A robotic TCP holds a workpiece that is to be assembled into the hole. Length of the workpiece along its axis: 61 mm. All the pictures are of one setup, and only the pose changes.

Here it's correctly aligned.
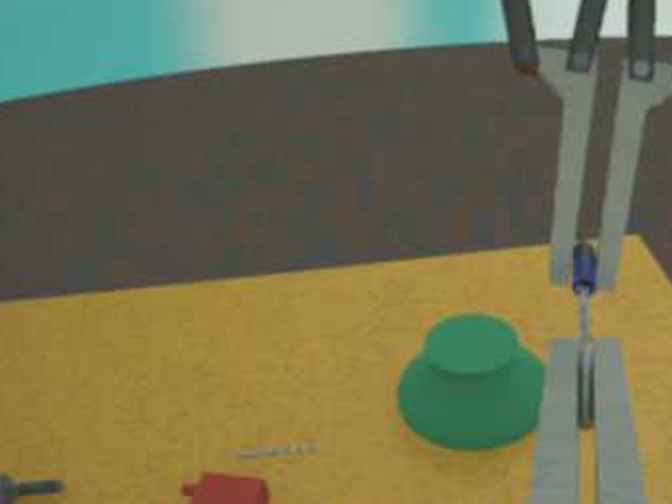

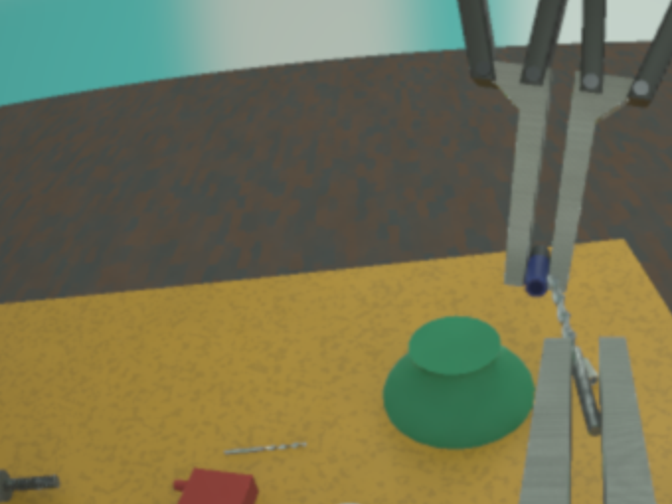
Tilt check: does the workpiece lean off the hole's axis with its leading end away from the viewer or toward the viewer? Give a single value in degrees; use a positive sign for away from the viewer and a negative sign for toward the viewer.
-4
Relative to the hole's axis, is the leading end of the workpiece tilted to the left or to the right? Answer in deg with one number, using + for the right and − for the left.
-10
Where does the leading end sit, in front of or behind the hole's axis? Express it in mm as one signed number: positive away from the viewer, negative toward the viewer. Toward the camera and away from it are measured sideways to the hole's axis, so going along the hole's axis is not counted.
-10
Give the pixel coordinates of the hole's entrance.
[536, 287]

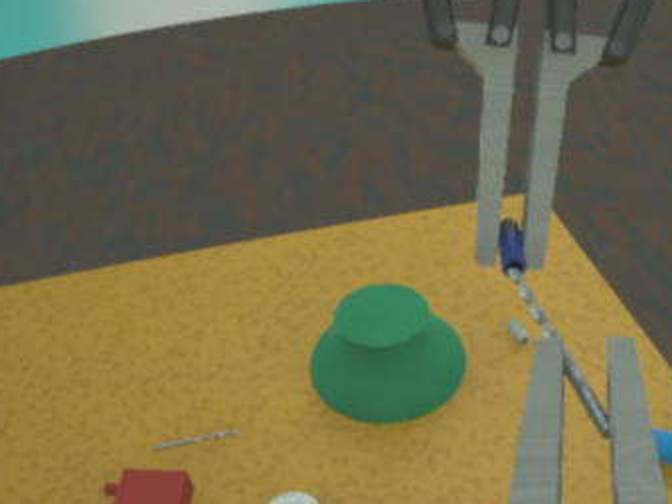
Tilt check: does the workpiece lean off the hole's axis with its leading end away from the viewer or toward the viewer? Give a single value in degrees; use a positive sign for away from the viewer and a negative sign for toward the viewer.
-8
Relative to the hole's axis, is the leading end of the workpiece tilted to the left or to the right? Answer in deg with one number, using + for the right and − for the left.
-13
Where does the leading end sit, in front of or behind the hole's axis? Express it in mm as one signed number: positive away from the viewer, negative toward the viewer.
0
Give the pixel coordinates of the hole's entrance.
[514, 267]

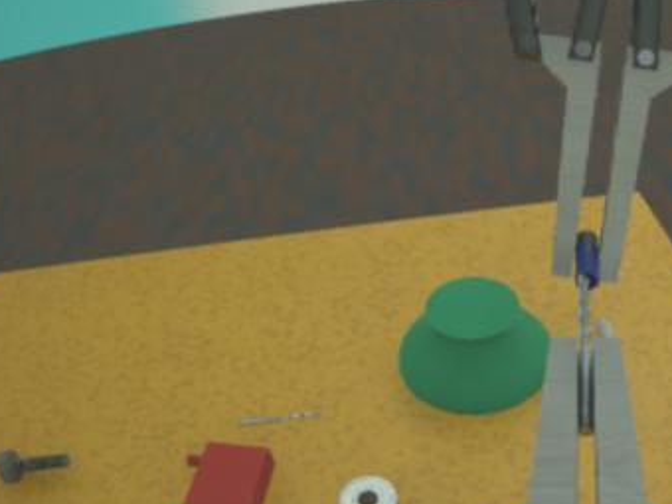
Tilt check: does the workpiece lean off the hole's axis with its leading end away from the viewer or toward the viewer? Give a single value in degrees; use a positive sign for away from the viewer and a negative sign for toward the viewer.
0
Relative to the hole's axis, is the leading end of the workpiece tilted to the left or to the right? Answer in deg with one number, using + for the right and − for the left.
0
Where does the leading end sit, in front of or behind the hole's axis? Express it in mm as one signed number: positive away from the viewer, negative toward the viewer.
-1
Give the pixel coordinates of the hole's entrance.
[587, 280]

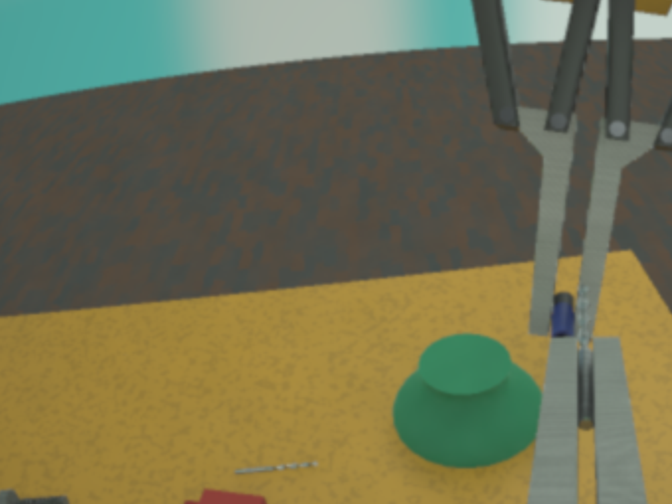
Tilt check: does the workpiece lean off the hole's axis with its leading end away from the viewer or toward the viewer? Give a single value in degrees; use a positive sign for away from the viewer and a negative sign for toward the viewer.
0
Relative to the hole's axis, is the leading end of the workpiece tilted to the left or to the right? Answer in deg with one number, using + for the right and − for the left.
0
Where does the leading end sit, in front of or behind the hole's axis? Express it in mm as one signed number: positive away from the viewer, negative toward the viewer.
-18
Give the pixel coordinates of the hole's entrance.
[562, 339]

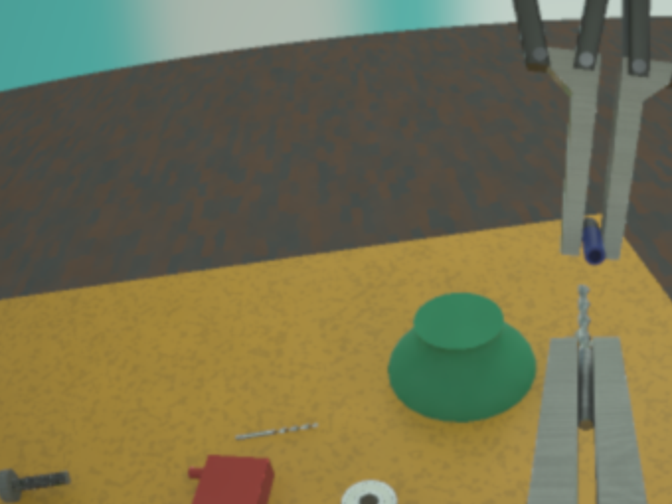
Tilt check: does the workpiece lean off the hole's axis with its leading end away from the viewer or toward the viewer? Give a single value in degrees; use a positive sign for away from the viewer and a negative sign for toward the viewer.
2
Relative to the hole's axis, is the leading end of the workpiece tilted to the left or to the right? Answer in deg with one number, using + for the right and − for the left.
4
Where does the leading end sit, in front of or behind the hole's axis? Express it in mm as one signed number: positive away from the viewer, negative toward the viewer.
-7
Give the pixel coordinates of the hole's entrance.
[595, 256]

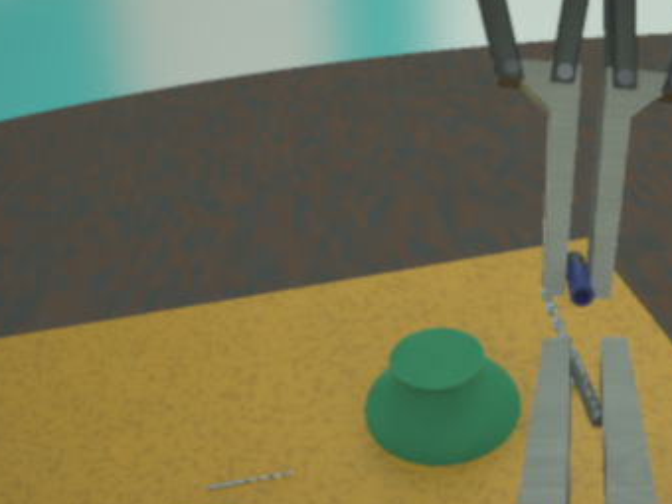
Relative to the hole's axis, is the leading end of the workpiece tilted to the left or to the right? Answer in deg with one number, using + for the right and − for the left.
-6
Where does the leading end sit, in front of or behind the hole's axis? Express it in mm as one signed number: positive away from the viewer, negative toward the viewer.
-4
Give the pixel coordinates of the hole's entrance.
[582, 296]

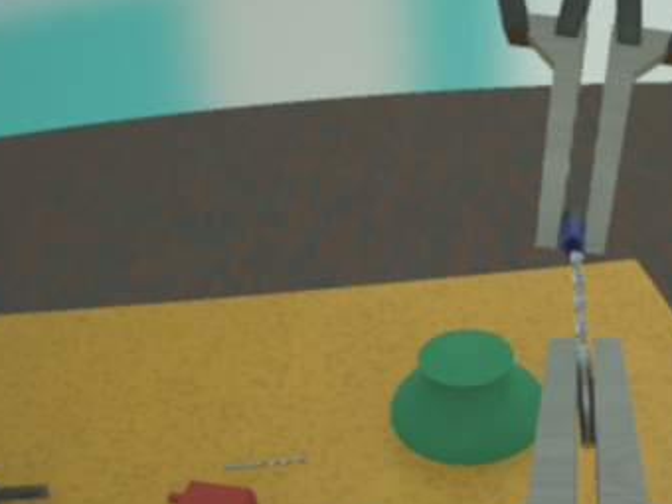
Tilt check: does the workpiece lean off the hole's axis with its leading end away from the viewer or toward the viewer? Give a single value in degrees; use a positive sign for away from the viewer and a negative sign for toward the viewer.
-20
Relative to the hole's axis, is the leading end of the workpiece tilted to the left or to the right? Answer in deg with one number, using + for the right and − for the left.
-3
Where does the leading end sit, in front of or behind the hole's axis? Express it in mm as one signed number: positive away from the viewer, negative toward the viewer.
1
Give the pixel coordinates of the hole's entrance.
[572, 246]
